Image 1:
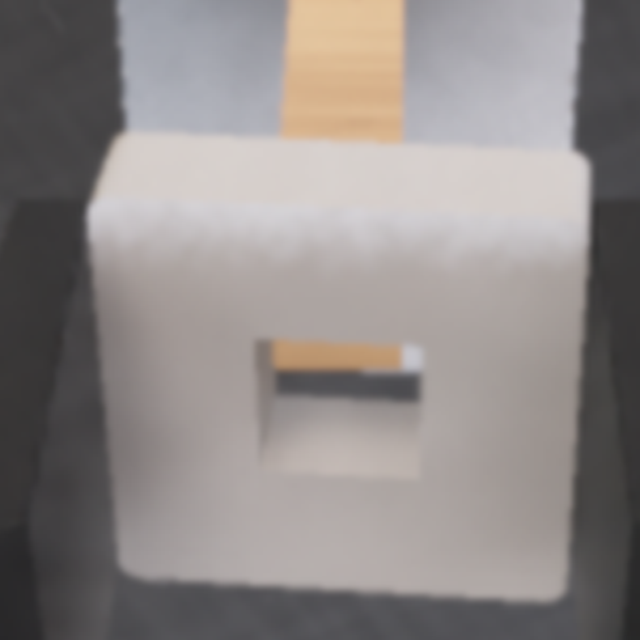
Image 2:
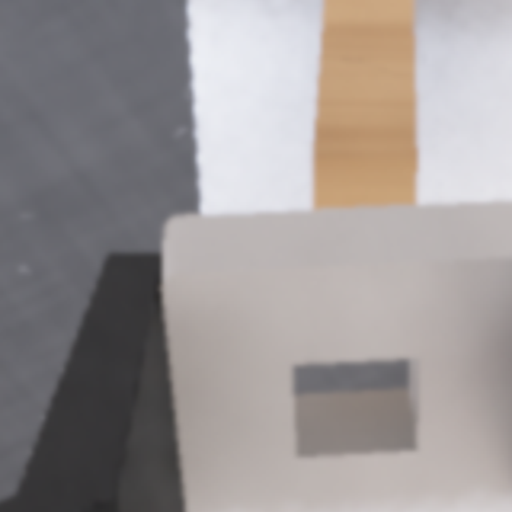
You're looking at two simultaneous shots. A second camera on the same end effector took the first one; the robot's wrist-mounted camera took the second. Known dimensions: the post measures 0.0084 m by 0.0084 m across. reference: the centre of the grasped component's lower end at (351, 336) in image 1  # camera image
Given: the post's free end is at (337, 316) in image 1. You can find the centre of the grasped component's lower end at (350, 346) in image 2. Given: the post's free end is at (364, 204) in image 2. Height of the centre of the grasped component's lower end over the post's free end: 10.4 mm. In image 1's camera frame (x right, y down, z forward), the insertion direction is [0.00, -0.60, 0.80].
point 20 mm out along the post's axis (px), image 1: (331, 527)
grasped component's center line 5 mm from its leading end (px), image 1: (342, 386)
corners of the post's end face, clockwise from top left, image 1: (271, 262), (404, 264), (402, 369), (273, 367)
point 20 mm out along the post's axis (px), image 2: (361, 356)
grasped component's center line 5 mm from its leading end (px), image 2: (354, 389)
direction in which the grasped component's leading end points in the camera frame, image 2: [-0.08, -0.63, 0.77]
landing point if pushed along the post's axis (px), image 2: (352, 270)
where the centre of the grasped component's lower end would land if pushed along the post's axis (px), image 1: (353, 235)
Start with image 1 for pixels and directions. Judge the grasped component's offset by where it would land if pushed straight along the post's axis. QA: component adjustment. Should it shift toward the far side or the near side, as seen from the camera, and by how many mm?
Far side, 6.4 mm
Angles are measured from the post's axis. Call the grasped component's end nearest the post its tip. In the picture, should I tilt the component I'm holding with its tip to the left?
Yes
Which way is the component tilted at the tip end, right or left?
Right
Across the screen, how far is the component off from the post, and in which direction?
0.9 mm to the right
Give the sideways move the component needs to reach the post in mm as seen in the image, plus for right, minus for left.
-0.9 mm
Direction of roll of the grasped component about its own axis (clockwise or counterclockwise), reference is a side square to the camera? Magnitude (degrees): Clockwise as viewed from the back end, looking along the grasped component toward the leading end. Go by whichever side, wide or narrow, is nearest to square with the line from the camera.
8° counterclockwise
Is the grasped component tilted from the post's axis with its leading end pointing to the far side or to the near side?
far side
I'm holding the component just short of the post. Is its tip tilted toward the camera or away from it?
Away from the camera.
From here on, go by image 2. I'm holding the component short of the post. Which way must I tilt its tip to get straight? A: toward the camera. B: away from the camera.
B
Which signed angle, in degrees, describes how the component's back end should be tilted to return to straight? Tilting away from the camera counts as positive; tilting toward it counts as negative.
-2°
